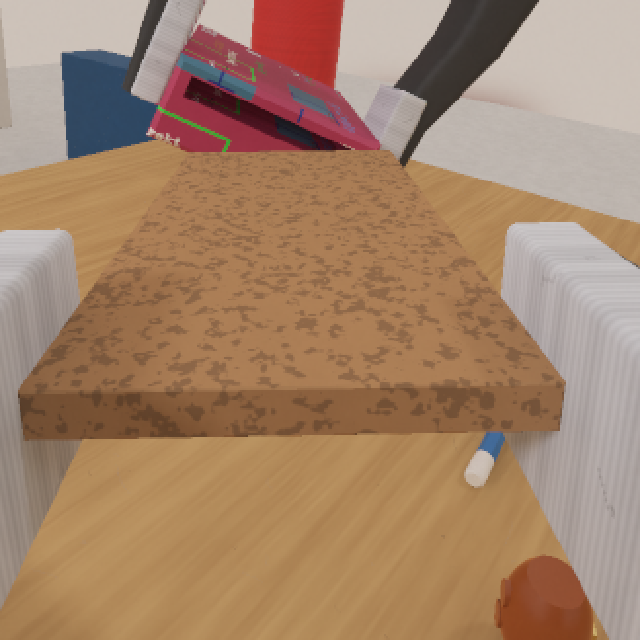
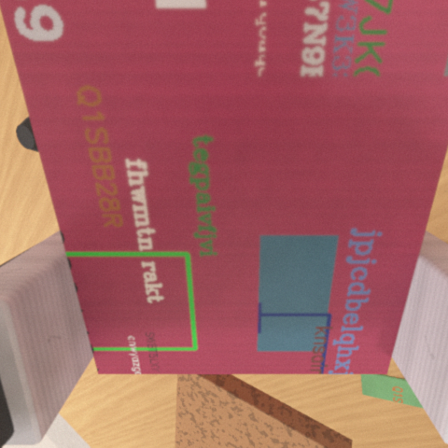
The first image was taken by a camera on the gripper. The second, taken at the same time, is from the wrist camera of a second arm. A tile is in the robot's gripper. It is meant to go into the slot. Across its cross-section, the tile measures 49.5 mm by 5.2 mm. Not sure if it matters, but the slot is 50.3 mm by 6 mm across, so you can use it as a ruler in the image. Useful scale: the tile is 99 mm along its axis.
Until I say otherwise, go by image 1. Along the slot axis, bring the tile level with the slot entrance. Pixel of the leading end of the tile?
(284, 138)
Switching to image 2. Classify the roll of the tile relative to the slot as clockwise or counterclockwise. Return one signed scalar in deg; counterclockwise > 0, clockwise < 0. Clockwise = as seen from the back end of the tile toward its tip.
27
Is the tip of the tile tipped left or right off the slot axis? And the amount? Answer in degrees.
6° right
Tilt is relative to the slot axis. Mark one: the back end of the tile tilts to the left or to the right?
left
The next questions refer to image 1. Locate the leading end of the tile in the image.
(289, 161)
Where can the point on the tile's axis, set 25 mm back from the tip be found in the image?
(290, 189)
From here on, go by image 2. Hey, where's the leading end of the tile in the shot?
(257, 397)
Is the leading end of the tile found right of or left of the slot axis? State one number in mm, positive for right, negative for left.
4.5
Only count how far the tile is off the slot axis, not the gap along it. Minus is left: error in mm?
4.5 mm
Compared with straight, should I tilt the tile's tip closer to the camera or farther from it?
Closer to the camera.
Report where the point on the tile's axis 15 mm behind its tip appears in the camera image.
(251, 434)
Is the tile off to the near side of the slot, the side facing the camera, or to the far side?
far
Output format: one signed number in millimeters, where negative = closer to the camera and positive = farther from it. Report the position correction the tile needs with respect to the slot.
-2.4
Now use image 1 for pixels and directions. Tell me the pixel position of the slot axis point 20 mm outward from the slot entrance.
(276, 145)
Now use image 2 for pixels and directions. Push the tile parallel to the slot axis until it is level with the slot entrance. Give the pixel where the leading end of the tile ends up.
(258, 342)
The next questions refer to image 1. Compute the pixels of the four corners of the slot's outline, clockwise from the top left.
(191, 76), (357, 152), (347, 170), (183, 96)
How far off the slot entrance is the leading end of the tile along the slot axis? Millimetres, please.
20.5 mm
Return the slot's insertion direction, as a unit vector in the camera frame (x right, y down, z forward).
[-0.09, -0.35, 0.93]
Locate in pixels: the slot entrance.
(272, 125)
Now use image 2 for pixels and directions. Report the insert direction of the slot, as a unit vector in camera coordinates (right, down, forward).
[0.00, -0.93, -0.38]
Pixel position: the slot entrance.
(240, 349)
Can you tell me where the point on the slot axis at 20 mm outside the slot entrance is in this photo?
(240, 405)
